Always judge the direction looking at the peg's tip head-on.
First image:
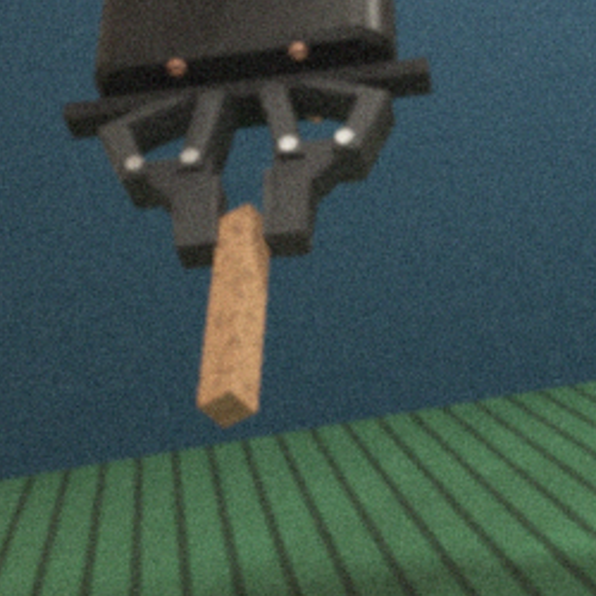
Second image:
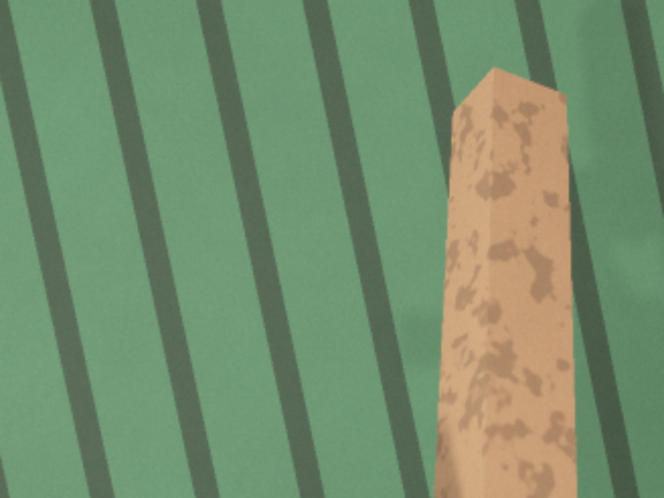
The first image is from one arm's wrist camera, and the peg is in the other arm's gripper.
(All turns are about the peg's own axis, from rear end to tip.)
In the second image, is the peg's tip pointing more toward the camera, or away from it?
Away

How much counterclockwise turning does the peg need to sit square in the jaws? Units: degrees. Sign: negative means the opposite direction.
-26
